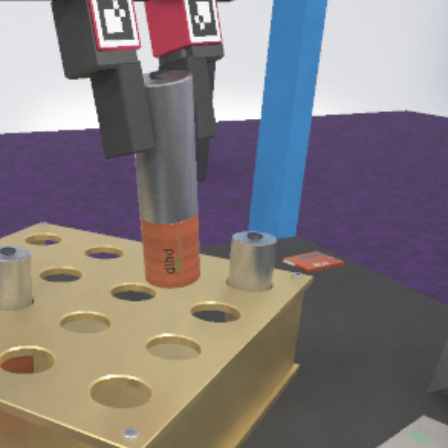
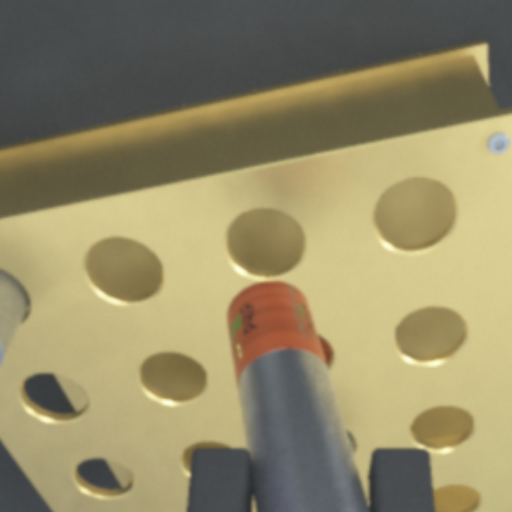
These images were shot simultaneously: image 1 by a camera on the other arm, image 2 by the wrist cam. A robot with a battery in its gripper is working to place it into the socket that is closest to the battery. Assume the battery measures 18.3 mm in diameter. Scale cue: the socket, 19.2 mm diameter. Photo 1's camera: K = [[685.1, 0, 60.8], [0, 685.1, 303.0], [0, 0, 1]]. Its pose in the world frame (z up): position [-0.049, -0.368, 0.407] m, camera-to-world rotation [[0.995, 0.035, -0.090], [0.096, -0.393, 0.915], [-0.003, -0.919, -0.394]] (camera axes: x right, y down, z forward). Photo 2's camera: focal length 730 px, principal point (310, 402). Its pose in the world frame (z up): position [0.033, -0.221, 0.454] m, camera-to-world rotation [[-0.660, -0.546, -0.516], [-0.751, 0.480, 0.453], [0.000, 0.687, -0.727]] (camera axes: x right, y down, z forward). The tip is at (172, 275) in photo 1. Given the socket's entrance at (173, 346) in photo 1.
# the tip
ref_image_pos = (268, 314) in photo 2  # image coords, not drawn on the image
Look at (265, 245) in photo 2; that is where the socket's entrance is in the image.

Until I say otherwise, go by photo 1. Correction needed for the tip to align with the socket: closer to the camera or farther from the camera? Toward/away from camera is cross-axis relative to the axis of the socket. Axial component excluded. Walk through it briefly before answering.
Photo 1: tip at (172, 275), socket at (173, 346)
Photo 2: tip at (268, 314), socket at (265, 245)
Let g be the gap along the axis, d the offset away from photo 1's camera, and s the offset to the right in photo 1
s ≈ -1.9 mm
In photo 1 it looks 23.5 mm out along the axis: 0.9 g + 0.45 d = 23.5
In photo 2 it looks 1.9 mm across the axis (right is positive): -0.73 d - 0.69 s = 1.9
Solving: g = 26.5 mm, d = -0.8 mm
=> Farther
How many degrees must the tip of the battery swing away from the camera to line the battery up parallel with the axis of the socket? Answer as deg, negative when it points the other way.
-8
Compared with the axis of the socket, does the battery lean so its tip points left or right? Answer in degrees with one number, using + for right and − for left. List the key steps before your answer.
Tip at (172, 275)
50 mm back along its center line: (163, 128)
If it were straight, that would be at (182, 122)
The difference has a component of 18.4 px left
At about 3.35 px/mm, that's 18.4 / 3.35 = 5.5 mm
Its rear end leans asin(5.5 / 50) = 6° that way, so its tip points right
=> 6
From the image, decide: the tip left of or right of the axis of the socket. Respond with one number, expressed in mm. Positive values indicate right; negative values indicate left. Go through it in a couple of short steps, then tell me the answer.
Tip at (172, 275), socket at (173, 346)
Gap along the axis ≈ 26.7 mm
Pushed straight in, it lands at (168, 347)
Its miss has a component of 5.4 px left
Scale that way ≈ 2.9 px/mm
Offset = 5.4 / 2.9 = 1.9 mm
=> -1.9
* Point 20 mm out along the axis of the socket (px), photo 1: (177, 293)
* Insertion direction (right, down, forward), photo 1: [0.00, 0.92, 0.39]
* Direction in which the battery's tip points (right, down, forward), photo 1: [0.14, 0.86, 0.49]
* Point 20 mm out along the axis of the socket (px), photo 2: (261, 293)
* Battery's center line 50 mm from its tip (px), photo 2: (307, 489)
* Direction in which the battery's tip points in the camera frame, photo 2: [-0.18, -0.68, 0.71]
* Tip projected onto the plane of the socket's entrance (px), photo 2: (272, 249)
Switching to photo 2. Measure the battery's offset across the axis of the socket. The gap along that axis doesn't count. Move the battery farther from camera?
No
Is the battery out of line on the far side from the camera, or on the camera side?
On the far side from the camera, 0.8 mm.
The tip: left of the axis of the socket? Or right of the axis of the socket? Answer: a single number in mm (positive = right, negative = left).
1.9
